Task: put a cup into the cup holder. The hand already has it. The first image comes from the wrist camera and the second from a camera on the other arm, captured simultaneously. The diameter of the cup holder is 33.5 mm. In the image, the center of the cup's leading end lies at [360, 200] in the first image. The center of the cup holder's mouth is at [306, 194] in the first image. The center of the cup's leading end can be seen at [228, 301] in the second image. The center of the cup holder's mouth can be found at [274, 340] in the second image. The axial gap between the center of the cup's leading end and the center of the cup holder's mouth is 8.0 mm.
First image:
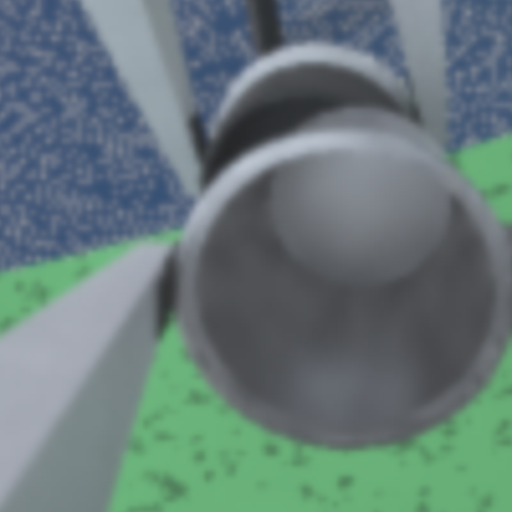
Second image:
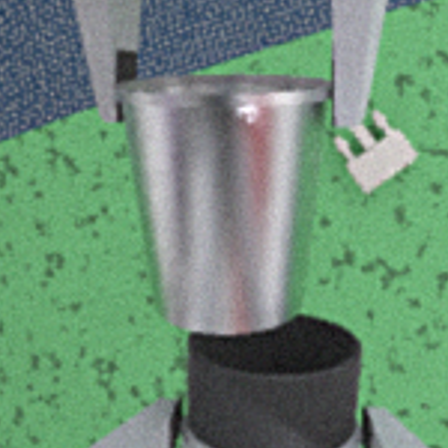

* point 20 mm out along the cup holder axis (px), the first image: [292, 241]
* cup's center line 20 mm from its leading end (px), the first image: [353, 240]
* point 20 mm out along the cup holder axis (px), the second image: [278, 245]
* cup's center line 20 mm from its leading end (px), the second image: [226, 204]
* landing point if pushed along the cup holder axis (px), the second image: [228, 338]
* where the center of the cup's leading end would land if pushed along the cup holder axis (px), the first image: [363, 183]

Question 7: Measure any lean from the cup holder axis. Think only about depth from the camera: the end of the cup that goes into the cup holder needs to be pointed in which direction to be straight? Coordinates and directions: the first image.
Toward the camera

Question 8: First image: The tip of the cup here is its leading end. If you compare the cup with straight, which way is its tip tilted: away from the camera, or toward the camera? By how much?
Away from the camera, 5 degrees

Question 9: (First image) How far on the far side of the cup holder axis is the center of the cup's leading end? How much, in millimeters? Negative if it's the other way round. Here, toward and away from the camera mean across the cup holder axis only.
-4.1

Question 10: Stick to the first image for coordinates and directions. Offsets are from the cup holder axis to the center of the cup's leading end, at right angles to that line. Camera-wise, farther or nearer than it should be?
Nearer

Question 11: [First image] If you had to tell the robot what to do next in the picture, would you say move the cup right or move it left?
I'd say move it left.

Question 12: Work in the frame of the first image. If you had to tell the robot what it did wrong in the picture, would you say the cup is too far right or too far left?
I'd say it's too far right.
